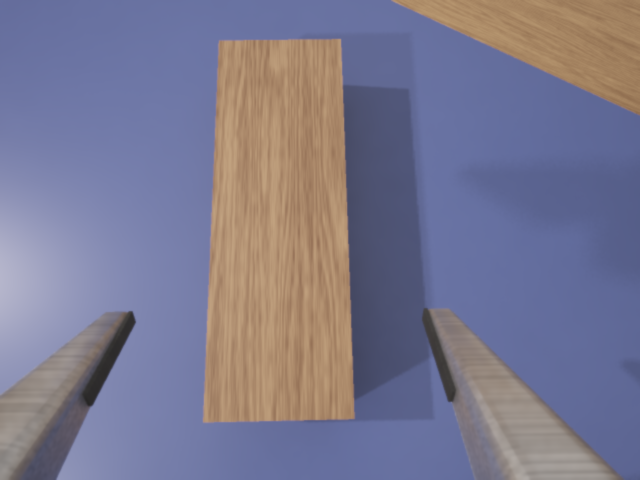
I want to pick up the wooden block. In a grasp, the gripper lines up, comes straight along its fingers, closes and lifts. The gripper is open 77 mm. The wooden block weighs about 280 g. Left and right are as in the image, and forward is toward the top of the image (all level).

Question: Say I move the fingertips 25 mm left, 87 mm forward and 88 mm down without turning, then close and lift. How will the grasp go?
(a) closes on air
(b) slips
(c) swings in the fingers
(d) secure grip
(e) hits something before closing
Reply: e
